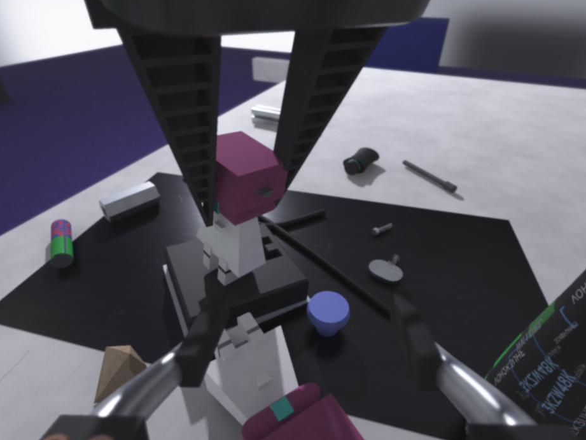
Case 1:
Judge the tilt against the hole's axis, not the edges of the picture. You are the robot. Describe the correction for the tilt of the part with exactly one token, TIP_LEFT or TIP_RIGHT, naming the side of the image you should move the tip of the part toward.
TIP_RIGHT
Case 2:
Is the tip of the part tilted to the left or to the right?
The tip is tilted to the left.
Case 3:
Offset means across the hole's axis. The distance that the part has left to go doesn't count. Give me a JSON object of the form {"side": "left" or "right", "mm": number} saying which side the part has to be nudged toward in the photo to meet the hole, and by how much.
{"side": "right", "mm": 21.8}
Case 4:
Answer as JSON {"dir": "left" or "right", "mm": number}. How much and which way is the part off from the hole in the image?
{"dir": "left", "mm": 21.8}
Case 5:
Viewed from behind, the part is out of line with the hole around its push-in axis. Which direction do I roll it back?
Clockwise
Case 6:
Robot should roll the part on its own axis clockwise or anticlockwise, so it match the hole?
clockwise
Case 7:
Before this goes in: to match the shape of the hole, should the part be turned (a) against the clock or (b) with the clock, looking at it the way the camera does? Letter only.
b
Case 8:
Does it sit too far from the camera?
No.
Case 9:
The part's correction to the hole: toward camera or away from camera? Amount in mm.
Away from camera, 20.7 mm.
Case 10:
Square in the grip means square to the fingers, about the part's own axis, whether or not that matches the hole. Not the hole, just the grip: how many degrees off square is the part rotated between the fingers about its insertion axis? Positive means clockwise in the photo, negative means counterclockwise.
-16.3°
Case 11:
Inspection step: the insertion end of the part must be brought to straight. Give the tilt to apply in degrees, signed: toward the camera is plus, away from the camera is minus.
2.6°
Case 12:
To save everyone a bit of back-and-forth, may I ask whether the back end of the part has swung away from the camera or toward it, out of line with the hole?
Toward
